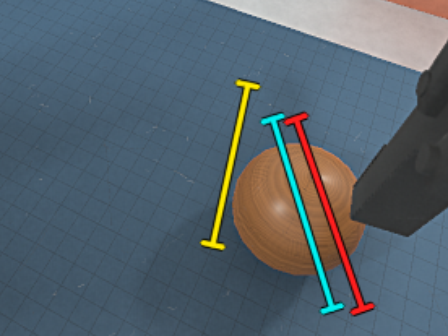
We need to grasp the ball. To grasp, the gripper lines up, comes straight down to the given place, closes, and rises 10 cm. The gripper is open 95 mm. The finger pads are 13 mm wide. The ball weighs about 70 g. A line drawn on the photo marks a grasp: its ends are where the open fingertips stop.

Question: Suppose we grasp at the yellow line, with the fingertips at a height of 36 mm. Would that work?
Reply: No.
